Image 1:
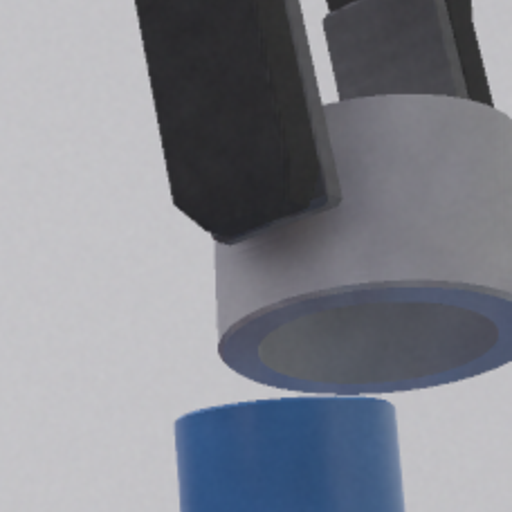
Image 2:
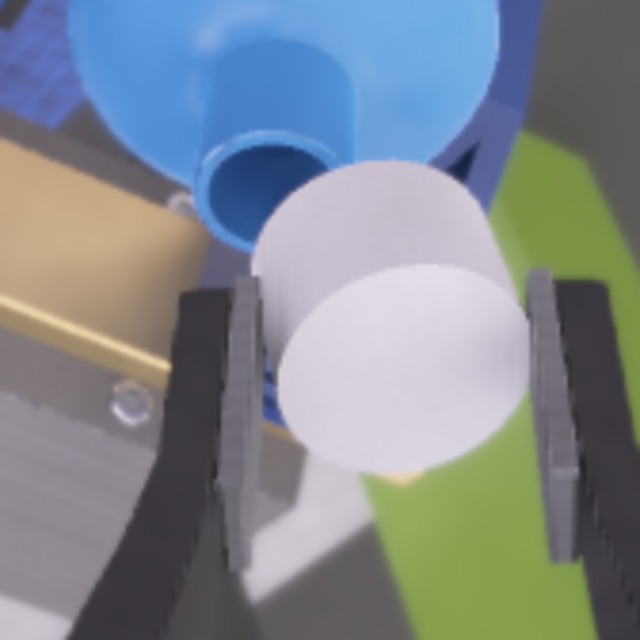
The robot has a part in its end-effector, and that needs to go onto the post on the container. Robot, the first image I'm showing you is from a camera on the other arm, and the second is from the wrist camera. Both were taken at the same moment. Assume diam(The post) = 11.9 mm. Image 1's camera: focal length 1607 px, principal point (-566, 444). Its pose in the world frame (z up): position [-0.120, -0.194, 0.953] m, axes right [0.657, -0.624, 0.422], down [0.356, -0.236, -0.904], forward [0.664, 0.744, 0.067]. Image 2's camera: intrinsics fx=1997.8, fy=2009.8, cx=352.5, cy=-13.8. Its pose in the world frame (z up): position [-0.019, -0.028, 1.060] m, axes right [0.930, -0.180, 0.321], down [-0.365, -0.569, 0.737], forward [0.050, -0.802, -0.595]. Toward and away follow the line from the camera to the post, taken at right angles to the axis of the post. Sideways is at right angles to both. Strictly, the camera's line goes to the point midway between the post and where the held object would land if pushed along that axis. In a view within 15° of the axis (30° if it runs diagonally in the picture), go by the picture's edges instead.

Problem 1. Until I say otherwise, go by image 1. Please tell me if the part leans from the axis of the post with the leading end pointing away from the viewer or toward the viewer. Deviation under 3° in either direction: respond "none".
toward
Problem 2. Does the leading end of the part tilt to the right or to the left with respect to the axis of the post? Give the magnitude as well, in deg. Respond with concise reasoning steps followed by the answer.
Leading end at (374, 345)
10 mm back along its center line: (364, 201)
If it were straight, that would be at (360, 189)
The difference has a component of 4.0 px to the right
At about 18.28 px/mm, that's 4.0 / 18.28 = 0.2 mm
Its rear end leans asin(0.2 / 10) = 1° that way, so its leading end points to the left
Answer: left, 1°
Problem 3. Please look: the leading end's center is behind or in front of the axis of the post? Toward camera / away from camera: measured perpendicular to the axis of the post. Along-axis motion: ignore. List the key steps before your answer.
Image 1: leading end at (374, 345), post at (281, 412)
Image 2: leading end at (371, 260), post at (273, 196)
Let g be the gap along the axis, d the offset away from image 1's camera, and s the offset to the right in image 1
s ≈ 5.3 mm
In image 1 it looks 3.8 mm out along the axis: 0.99 g - 0.15 d = 3.8
In image 2 it looks 7.3 mm across the axis (right is positive): 0.83 d + 0.56 s = 7.3
Solving: g = 4.6 mm, d = 5.2 mm
Answer: behind
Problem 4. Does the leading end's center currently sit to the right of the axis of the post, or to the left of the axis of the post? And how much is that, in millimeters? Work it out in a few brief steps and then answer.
Leading end at (374, 345), post at (281, 412)
Gap along the axis ≈ 4.6 mm
Pushed straight on, it lands at (381, 417)
Its miss has a component of 99.3 px to the right
Scale that way ≈ 18.76 px/mm
Offset = 99.3 / 18.76 = 5.3 mm
Answer: right, 5.3 mm
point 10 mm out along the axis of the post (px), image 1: (267, 252)
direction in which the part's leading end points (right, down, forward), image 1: [-0.12, 0.94, -0.32]
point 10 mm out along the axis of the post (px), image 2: (267, 290)
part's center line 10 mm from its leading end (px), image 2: (399, 348)
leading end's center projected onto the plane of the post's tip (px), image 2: (371, 218)
